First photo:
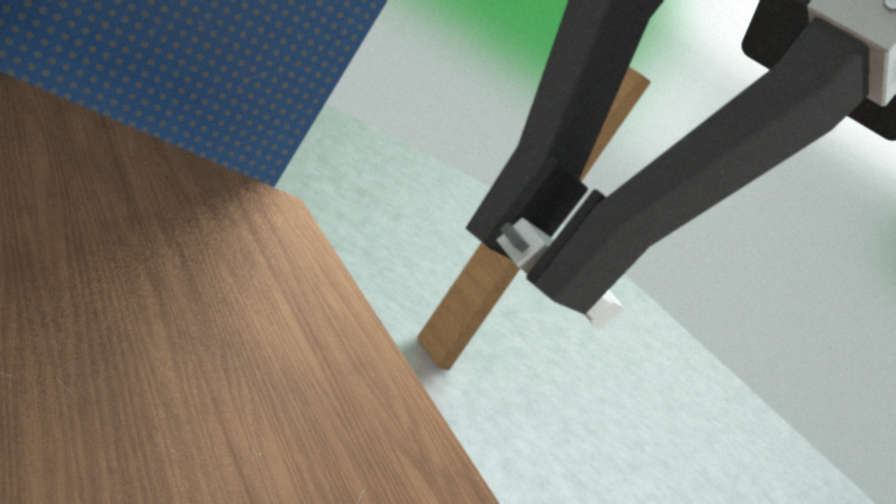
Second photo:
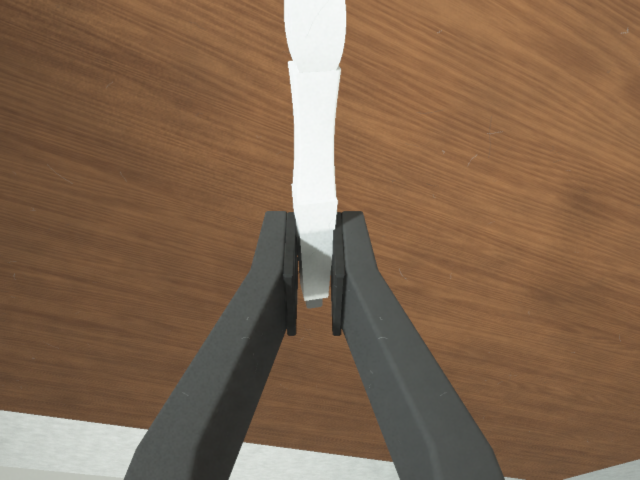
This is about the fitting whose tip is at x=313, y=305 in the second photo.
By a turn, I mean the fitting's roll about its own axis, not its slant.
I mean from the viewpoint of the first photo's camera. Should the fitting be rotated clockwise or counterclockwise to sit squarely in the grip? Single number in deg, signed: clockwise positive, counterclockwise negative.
-11
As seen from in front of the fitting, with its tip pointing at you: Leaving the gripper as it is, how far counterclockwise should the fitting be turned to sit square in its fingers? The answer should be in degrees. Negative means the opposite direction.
11
